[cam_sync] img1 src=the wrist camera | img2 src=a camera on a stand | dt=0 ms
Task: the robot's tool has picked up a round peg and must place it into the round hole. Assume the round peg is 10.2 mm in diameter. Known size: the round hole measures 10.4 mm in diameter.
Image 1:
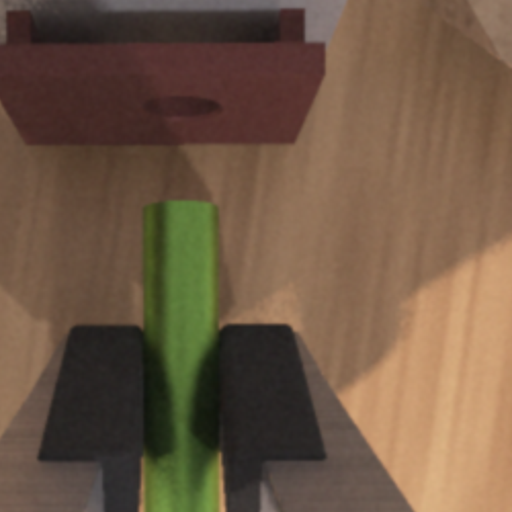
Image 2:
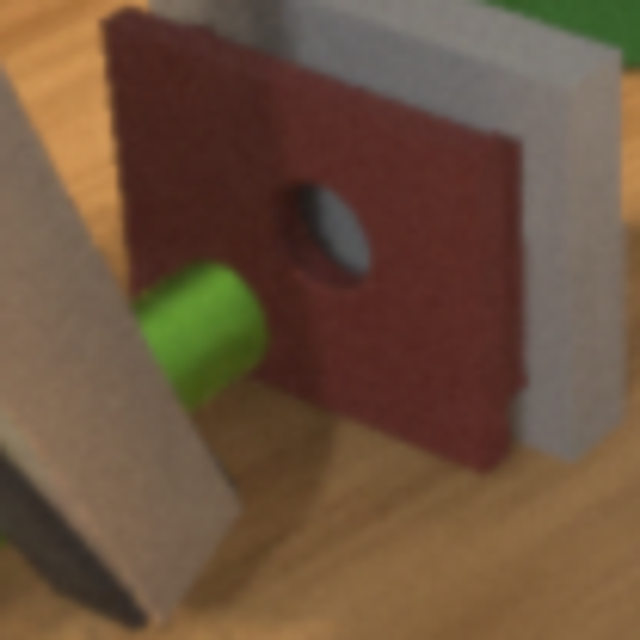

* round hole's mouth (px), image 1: (180, 109)
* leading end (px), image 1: (180, 208)
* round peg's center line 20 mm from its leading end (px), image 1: (181, 358)
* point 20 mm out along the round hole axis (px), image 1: (180, 259)
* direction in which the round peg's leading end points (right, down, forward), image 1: [-0.01, -1.00, 0.02]
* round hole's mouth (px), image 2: (317, 239)
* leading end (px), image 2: (220, 315)
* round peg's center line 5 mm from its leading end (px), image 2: (180, 343)
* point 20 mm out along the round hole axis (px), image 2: (164, 346)
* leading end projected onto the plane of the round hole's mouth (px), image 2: (318, 247)
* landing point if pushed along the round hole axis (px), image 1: (180, 111)
